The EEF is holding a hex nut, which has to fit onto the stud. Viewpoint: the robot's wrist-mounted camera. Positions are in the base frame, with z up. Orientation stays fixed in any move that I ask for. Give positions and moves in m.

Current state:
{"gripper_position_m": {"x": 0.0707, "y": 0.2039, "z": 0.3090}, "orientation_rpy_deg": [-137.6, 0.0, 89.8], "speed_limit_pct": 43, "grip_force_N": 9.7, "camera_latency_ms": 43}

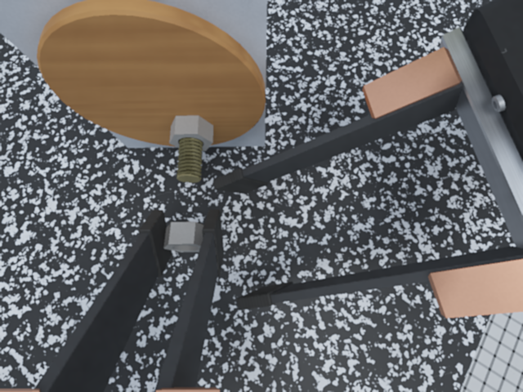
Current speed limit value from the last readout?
43%
